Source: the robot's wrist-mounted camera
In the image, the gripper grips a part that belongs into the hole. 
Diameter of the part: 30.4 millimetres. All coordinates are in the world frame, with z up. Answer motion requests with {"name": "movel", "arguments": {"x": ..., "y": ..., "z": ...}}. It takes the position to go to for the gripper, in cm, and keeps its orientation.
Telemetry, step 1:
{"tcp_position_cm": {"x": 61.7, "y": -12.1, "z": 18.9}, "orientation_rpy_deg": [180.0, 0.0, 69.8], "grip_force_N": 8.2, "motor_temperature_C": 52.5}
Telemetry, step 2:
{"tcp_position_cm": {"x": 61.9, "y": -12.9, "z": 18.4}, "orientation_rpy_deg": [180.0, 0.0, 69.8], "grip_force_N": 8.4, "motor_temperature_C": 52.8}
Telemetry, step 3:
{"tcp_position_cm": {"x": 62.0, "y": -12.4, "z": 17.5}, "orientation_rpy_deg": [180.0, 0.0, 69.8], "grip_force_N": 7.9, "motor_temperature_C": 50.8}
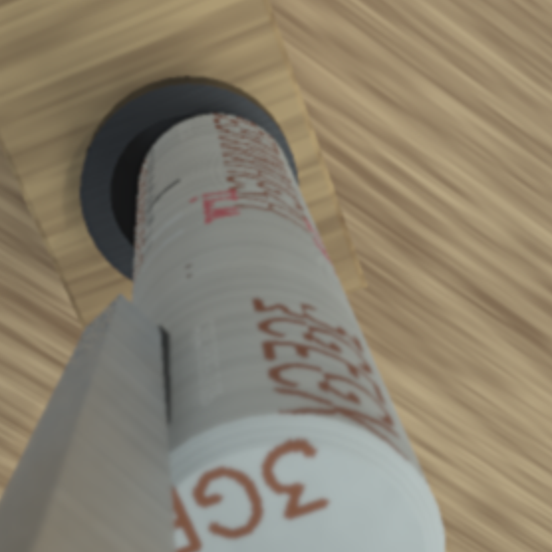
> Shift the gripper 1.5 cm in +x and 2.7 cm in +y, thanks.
{"name": "movel", "arguments": {"x": 63.5, "y": -9.7, "z": 17.5}}
